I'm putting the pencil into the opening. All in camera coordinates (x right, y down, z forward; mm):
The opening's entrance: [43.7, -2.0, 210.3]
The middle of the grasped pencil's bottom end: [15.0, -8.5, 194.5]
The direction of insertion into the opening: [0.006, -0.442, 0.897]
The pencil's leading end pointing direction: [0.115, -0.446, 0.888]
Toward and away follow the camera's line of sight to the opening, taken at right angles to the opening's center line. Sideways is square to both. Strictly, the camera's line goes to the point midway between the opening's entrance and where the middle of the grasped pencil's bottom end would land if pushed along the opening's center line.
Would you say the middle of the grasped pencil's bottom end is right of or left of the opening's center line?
left
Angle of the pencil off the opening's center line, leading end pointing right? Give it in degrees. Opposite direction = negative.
6
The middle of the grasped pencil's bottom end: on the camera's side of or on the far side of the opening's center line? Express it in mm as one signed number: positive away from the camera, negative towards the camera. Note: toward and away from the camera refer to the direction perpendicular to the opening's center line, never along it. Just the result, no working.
-21
